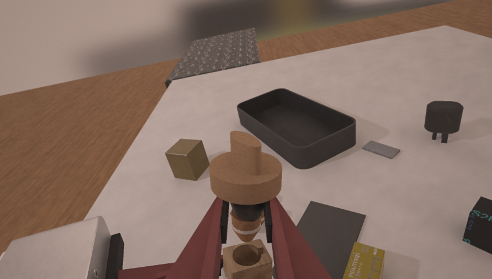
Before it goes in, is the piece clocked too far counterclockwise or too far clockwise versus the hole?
counterclockwise
